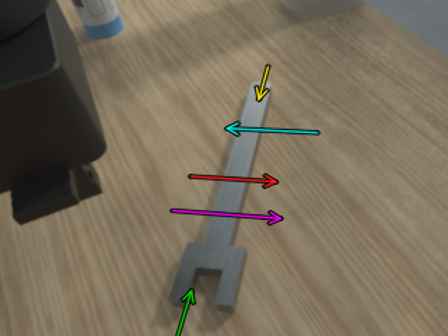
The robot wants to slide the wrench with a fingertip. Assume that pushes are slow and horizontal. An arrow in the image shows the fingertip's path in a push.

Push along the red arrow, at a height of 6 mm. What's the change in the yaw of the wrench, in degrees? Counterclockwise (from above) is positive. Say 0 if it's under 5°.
-20
